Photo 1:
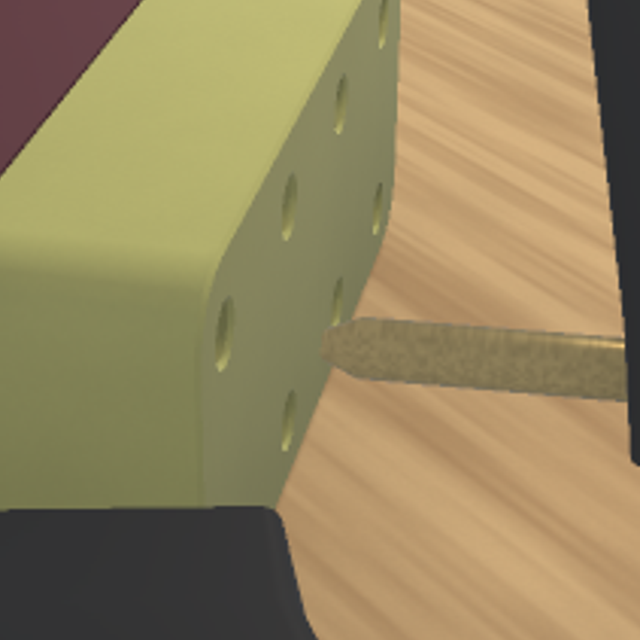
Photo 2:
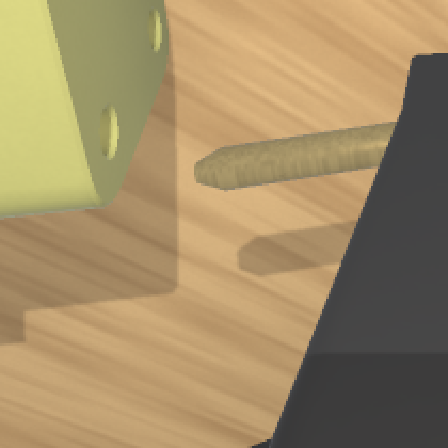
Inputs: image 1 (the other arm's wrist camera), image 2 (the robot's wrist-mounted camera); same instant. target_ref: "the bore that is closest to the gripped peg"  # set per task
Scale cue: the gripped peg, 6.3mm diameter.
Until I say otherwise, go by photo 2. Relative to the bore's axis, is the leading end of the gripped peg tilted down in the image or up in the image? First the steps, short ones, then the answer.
Leading end at (197, 172)
20 mm back along its center line: (337, 151)
If it were straight, that would be at (338, 158)
The difference has a component of 7.1 px up in the image
At about 6.89 px/mm, that's 7.1 / 6.89 = 1.0 mm
Its back end leans asin(1.0 / 20) = 3° that way, so its leading end points down in the image
So: Down
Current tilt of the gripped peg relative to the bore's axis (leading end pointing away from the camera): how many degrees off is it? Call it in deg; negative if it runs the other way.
2
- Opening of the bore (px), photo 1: (225, 333)
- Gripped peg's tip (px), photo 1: (322, 344)
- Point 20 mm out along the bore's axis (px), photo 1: (412, 355)
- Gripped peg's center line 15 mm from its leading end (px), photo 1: (472, 357)
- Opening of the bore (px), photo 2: (109, 131)
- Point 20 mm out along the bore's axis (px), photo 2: (254, 118)
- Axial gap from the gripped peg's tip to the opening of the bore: 11.8 mm
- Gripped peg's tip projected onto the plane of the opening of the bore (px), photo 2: (110, 181)
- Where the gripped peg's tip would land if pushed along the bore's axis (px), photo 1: (209, 331)
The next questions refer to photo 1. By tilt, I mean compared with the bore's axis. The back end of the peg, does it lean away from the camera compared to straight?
Yes
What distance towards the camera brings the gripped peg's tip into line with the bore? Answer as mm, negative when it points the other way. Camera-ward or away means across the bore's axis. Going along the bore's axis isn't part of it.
-7.0
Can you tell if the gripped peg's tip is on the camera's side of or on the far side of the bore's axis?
Camera's side
